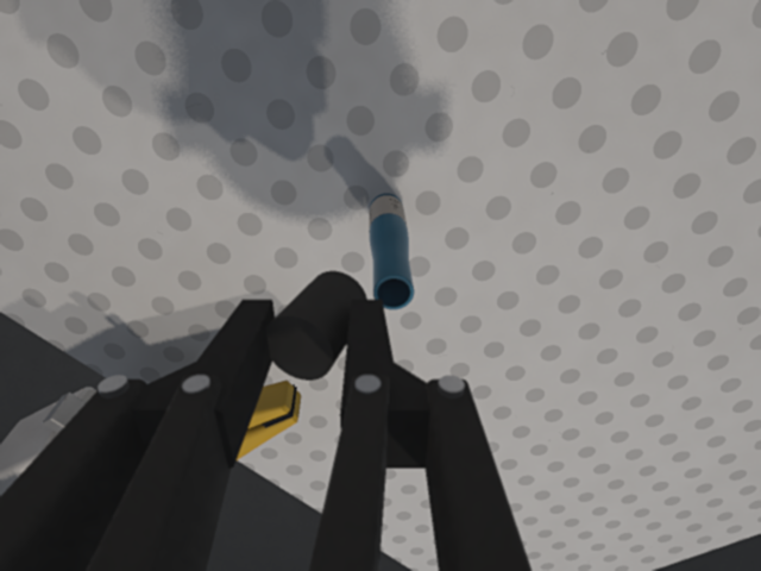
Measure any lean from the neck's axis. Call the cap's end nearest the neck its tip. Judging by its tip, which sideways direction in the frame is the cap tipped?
Right

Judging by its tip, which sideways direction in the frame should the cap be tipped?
Left

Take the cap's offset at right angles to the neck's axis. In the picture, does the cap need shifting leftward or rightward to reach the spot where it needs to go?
It needs shifting rightward.

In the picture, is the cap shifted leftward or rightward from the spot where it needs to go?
It's shifted leftward.

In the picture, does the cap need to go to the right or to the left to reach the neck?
It needs to go to the right.

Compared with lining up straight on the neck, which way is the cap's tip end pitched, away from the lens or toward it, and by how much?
Away from the lens, 2.2°

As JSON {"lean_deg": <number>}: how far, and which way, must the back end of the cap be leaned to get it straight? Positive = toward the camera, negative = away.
{"lean_deg": -2.2}

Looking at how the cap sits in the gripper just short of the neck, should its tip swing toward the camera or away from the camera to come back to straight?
Its tip should swing 2.2° toward the camera.

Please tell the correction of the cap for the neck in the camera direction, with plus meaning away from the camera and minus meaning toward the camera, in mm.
+2.1 mm
